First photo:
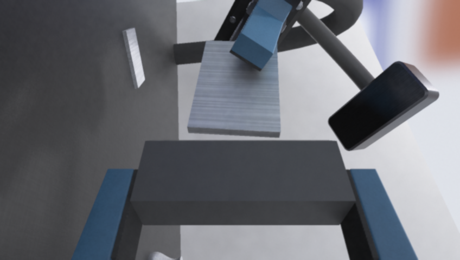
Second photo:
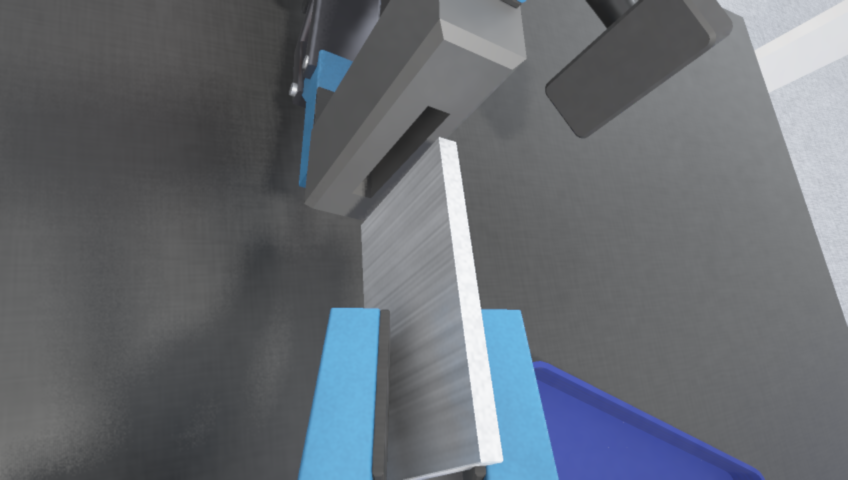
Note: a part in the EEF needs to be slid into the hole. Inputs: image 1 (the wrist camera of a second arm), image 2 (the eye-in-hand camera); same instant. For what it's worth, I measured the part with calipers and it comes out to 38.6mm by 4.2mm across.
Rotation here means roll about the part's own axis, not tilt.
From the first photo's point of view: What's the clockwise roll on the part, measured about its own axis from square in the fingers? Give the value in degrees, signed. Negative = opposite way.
-28

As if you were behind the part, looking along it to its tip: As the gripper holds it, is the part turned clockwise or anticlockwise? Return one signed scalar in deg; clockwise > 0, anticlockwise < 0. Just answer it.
+28
